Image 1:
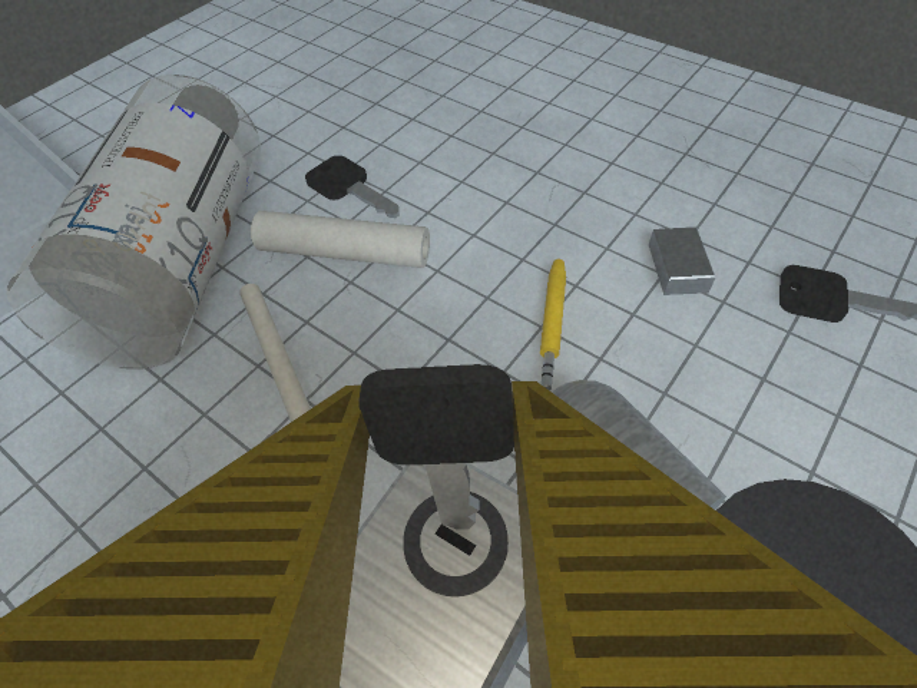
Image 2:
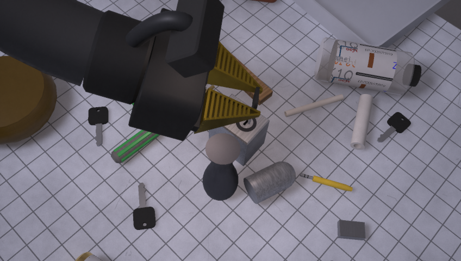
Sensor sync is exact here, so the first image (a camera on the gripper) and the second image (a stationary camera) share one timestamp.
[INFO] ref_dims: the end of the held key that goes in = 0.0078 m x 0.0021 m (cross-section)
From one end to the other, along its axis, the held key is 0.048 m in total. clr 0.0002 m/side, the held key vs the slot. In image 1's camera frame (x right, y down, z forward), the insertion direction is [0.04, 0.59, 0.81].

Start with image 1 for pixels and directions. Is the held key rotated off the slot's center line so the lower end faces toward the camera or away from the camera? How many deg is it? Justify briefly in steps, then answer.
Lower end at (463, 524)
30 mm back along its center line: (446, 445)
If it were straight, that would be at (456, 457)
The difference has a component of 13.2 px away from the camera
At about 5.84 px/mm, that's 13.2 / 5.84 = 2.3 mm
Its top leans asin(2.3 / 30) = 4° that way, so its lower end points toward the camera
Answer: toward, 4 degrees
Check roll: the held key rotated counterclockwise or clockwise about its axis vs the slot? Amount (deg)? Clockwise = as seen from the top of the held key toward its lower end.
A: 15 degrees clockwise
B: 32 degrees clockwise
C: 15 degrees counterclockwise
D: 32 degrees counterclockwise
D
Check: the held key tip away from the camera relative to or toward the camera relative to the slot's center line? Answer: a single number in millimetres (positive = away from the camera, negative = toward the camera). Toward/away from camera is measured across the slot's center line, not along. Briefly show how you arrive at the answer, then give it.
Image 1: lower end at (463, 524), slot at (455, 539)
Image 2: lower end at (248, 123), slot at (246, 122)
Let g be the gap along the axis, d the offset away from image 1's camera, and s the offset to the right in image 1
s ≈ 1.8 mm
In image 1 it looks 2.6 mm out along the axis: 0.31 g + 0.95 d - 0.02 s = 2.6
In image 2 it looks -0.6 mm out along the axis: 0.5 g + 0.13 d - 0.85 s = -0.6
Solving: g = 1.2 mm, d = 2.4 mm
Answer: 2.4
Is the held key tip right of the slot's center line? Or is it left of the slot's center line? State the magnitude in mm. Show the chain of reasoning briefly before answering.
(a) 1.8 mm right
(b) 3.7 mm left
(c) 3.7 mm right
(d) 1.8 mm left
Lower end at (463, 524), slot at (455, 539)
Gap along the axis ≈ 1.3 mm
Pushed straight in, it lands at (463, 526)
Its miss has a component of 9.3 px right
Scale that way ≈ 5.12 px/mm
Offset = 9.3 / 5.12 = 1.8 mm
Answer: a
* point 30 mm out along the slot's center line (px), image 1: (446, 476)
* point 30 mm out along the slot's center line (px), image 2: (248, 106)
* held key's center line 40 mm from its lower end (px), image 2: (255, 99)
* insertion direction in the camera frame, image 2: [-0.05, 0.48, 0.88]
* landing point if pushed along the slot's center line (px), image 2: (248, 123)
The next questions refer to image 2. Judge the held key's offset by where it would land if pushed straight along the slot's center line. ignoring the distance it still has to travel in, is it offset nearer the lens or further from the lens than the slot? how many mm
nearer the lens, 1.4 mm
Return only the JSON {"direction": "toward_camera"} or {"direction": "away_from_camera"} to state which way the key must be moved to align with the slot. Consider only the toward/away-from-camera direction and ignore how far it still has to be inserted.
{"direction": "away_from_camera"}
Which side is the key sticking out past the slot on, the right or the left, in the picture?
right
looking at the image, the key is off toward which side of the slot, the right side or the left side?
the right side
